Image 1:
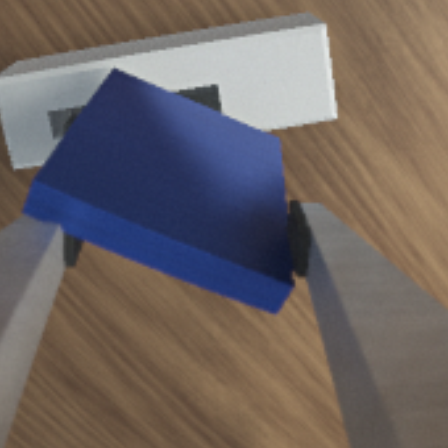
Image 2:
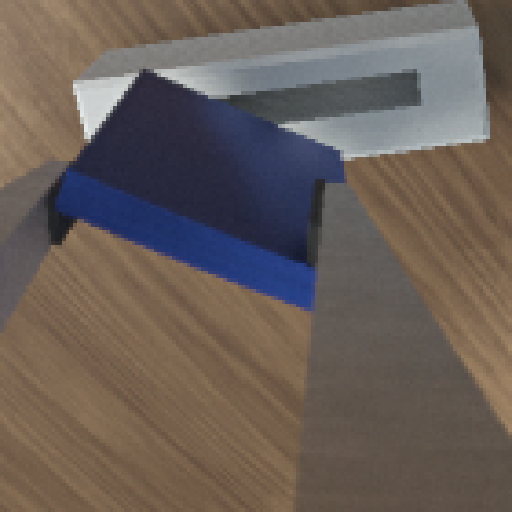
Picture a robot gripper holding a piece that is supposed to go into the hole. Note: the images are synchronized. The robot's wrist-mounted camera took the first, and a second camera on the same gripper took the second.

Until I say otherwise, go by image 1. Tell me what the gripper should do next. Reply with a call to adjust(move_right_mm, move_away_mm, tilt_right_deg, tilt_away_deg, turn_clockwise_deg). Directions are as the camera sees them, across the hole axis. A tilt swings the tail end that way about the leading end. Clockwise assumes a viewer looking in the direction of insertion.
adjust(-14.2, 5.2, 3, -5, -33)

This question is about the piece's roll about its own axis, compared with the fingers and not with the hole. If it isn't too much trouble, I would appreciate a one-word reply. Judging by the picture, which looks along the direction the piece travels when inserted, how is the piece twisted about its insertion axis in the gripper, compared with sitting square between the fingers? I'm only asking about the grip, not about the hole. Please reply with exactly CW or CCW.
CW

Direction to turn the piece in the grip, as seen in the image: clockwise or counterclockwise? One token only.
counterclockwise
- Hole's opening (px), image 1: x=133, y=112
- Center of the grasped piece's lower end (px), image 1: x=192, y=114
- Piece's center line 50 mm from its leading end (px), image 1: x=166, y=217
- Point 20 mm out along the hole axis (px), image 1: x=124, y=136
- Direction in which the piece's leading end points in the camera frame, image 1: [0.06, -0.29, 0.95]
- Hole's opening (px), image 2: x=313, y=102
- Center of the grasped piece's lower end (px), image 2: x=236, y=124
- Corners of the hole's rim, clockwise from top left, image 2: x=206, y=98, x=417, y=70, x=422, y=104, x=213, y=132
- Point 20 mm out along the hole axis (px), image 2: x=307, y=137
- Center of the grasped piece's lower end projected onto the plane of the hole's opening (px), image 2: x=242, y=109
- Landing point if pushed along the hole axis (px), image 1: x=192, y=104

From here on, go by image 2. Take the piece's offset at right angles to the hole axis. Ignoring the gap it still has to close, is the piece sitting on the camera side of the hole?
No

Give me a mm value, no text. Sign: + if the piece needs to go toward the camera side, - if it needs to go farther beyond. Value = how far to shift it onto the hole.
6

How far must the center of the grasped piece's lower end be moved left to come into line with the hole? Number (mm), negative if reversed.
-14

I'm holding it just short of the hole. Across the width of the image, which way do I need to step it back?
To the right.
